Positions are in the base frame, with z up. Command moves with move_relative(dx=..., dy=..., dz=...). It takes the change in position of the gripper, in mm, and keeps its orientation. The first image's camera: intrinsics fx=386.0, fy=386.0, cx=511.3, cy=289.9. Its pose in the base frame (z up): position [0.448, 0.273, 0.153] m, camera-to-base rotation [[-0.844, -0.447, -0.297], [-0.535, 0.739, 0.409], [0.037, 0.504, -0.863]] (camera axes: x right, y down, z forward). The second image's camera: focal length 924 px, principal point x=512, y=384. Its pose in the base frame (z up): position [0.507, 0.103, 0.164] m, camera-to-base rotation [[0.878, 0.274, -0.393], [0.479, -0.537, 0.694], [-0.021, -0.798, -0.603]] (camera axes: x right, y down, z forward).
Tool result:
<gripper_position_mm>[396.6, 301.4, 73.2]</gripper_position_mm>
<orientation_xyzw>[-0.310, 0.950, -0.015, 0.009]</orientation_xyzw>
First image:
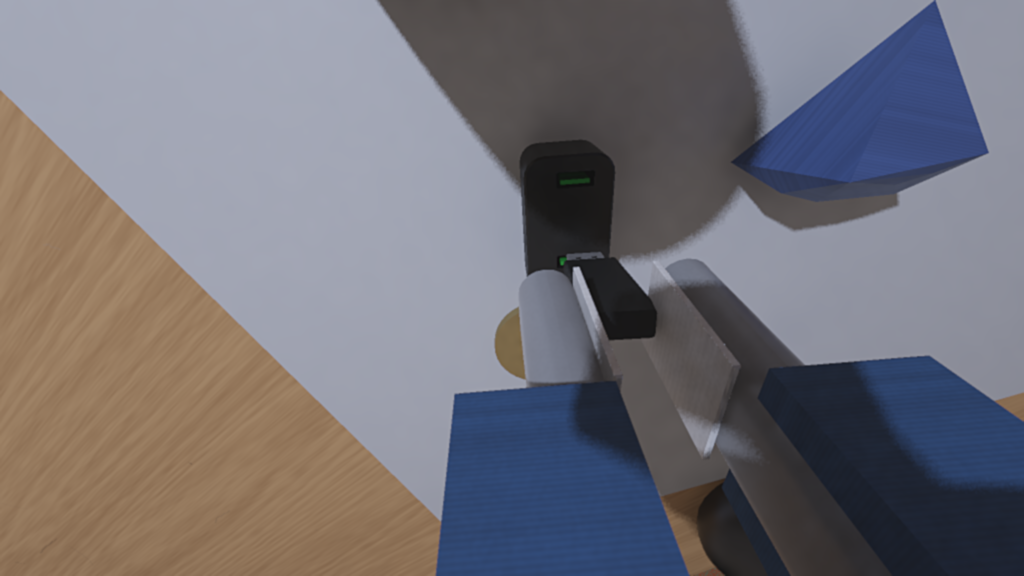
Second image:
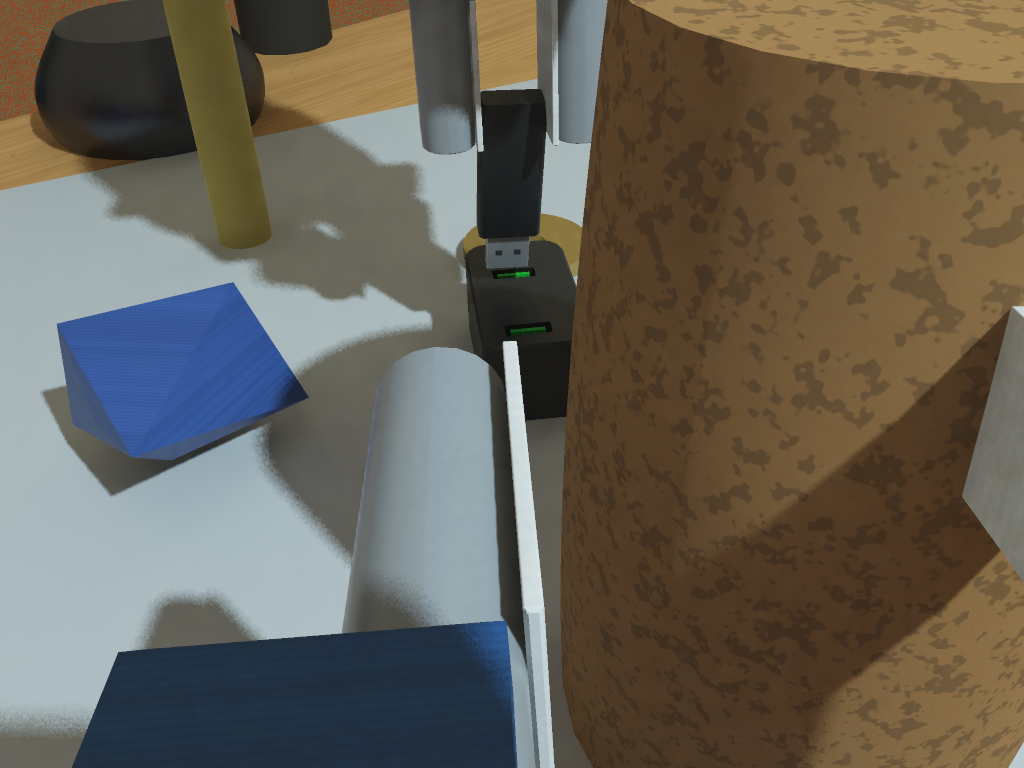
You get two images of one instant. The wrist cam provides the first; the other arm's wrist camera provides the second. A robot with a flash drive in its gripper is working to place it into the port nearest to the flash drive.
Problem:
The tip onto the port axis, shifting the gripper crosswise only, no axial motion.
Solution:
move_relative(dx=0.0, dy=4.0, dz=0.0)

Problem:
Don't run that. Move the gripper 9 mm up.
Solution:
move_relative(dx=0.0, dy=0.0, dz=9.0)
